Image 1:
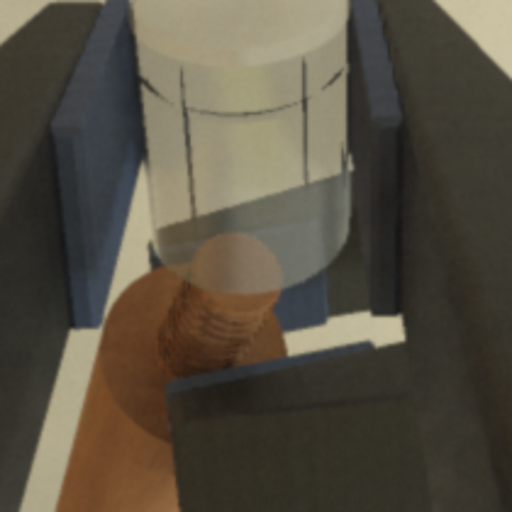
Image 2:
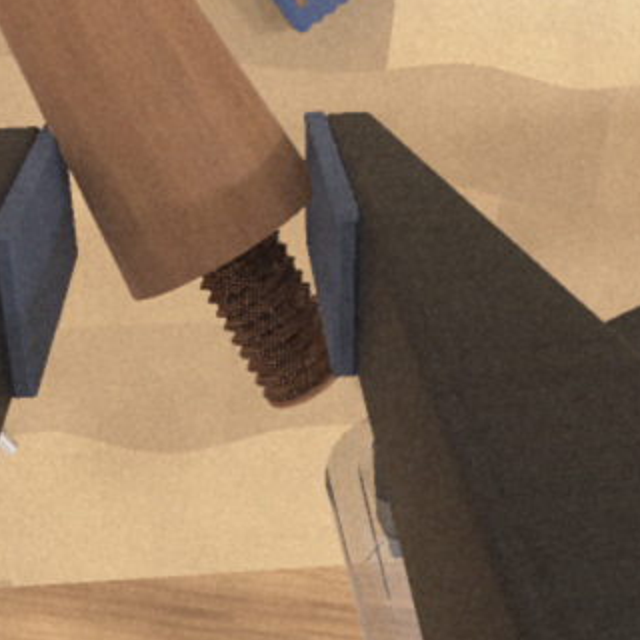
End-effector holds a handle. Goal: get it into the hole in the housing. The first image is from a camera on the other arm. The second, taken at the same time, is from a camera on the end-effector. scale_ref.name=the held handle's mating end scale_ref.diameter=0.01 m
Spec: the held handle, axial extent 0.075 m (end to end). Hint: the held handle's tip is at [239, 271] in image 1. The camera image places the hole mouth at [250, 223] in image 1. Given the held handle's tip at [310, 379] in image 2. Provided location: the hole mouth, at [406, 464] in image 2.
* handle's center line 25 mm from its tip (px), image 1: [179, 382]
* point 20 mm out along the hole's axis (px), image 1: [258, 377]
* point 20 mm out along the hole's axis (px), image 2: [374, 309]
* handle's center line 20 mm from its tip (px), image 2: [212, 211]
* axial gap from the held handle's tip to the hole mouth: 0.013 m
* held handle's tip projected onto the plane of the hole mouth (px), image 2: [334, 478]
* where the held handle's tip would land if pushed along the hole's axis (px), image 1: [233, 170]

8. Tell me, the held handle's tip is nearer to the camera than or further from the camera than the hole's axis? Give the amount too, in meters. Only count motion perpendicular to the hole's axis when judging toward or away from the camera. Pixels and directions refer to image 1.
further, 0.008 m

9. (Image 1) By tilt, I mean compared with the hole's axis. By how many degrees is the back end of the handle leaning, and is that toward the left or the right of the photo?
18°, toward the left.

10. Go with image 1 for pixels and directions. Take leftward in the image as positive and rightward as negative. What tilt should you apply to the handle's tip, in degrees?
18°

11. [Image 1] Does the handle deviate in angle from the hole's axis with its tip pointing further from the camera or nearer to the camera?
nearer

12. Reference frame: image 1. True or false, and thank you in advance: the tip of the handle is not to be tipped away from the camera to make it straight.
False
